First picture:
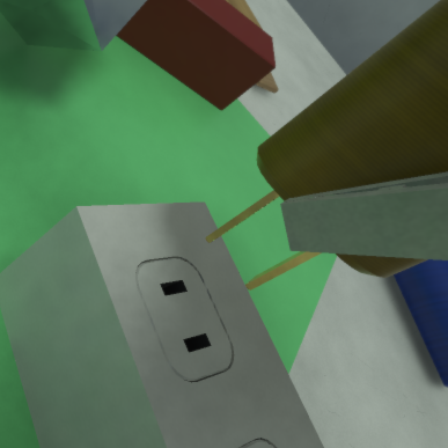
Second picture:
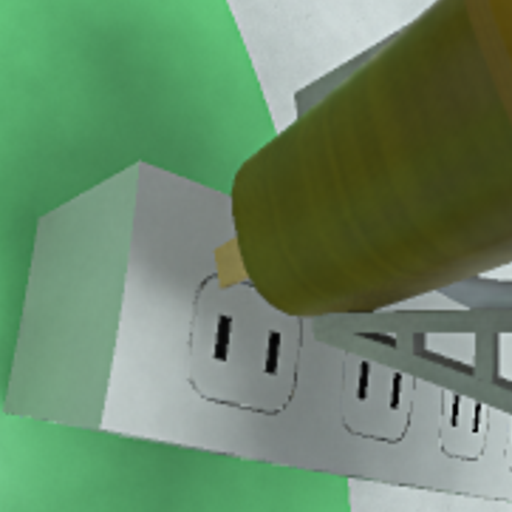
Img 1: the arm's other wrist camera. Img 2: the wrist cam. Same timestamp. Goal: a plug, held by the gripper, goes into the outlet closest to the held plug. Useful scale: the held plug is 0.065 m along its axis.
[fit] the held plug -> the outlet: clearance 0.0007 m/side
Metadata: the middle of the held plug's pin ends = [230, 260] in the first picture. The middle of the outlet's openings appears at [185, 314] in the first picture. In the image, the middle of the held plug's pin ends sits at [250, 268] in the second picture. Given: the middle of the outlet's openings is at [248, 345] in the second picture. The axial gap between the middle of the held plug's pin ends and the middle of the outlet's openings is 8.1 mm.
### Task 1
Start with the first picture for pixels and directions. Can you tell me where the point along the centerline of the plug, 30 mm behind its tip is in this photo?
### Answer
[389, 163]

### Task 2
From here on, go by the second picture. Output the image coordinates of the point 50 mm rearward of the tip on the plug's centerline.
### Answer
[476, 147]

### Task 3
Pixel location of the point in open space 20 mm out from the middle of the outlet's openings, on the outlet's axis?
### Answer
[328, 339]

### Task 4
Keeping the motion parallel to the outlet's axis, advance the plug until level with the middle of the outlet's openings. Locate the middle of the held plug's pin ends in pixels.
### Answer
[221, 275]

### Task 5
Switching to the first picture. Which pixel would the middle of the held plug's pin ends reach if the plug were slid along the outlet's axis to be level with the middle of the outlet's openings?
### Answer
[199, 274]

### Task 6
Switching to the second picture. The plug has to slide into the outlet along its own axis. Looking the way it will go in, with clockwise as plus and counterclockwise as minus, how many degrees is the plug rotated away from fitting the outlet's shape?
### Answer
-15°

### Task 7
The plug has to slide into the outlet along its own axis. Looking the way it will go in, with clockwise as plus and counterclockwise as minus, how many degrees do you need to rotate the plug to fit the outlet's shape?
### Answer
+15°

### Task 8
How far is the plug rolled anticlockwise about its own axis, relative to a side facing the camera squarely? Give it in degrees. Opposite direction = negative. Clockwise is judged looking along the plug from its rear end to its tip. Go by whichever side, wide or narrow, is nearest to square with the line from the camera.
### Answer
-19

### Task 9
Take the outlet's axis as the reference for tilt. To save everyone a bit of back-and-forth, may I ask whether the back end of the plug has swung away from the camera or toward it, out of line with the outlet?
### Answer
Toward

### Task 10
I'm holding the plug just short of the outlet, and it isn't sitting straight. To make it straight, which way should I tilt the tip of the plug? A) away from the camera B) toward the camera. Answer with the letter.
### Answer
B

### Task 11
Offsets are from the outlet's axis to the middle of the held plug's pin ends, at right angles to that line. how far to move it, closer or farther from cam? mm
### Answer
farther, 4.5 mm

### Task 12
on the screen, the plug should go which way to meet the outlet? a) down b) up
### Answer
a

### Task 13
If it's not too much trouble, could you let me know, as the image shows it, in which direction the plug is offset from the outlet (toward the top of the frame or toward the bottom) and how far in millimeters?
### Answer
Toward the top of the frame, 12.8 mm

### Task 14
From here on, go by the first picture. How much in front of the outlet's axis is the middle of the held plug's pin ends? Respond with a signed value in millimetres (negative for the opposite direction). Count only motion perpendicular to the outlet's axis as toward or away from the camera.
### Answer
-11.5

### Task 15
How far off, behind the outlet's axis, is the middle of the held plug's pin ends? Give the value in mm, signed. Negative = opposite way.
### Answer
11.5
